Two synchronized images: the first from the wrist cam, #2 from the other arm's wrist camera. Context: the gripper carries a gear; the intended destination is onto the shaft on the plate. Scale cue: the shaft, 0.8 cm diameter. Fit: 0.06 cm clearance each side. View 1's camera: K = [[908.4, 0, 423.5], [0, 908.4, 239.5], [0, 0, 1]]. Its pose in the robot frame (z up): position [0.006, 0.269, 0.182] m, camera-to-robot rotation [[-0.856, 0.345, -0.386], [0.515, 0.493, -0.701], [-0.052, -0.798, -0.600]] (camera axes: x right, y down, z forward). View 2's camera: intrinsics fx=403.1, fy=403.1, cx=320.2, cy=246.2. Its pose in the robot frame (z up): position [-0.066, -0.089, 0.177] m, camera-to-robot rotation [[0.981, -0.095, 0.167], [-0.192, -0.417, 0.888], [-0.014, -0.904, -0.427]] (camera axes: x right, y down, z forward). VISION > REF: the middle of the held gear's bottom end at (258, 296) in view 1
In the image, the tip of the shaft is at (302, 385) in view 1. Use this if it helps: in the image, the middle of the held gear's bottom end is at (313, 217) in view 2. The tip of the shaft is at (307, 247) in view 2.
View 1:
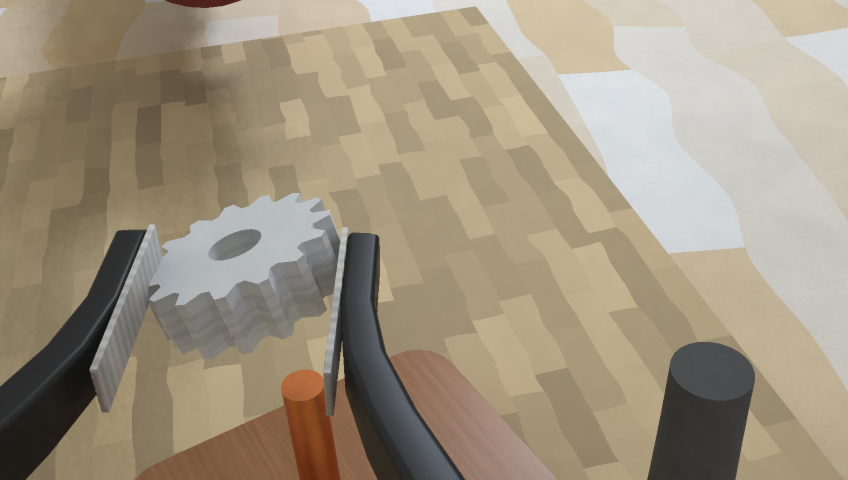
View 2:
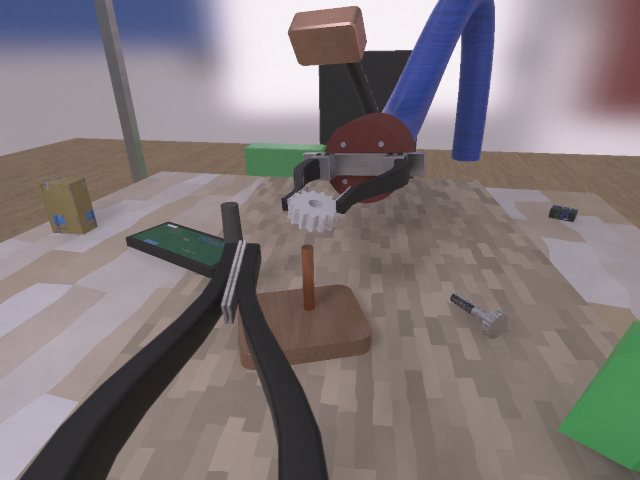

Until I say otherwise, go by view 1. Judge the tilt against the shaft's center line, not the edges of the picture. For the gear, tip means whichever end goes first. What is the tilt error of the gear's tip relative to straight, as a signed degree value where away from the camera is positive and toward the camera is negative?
-10°
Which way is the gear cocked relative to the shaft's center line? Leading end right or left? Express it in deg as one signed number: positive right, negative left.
11
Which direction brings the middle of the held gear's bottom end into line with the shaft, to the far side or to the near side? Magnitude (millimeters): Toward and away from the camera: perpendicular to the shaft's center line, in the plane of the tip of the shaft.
Near side, 1 mm
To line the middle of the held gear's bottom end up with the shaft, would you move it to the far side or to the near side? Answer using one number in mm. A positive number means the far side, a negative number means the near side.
-1
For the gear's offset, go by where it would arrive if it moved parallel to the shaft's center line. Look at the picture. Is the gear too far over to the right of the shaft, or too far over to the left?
left
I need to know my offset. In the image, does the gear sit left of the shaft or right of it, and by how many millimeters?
Left of it, 4 mm
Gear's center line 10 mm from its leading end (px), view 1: (236, 247)
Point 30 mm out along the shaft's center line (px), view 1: (278, 257)
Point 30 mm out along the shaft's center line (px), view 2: (306, 204)
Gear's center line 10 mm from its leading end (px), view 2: (315, 204)
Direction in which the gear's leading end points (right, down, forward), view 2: [-0.17, 0.79, 0.59]
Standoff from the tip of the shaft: 22 mm
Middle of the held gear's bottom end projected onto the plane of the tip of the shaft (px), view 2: (313, 248)
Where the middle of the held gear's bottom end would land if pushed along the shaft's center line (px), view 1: (277, 385)
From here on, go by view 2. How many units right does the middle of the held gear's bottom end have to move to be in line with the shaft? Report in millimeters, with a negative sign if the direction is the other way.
-4
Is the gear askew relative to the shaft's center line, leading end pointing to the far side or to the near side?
Far side
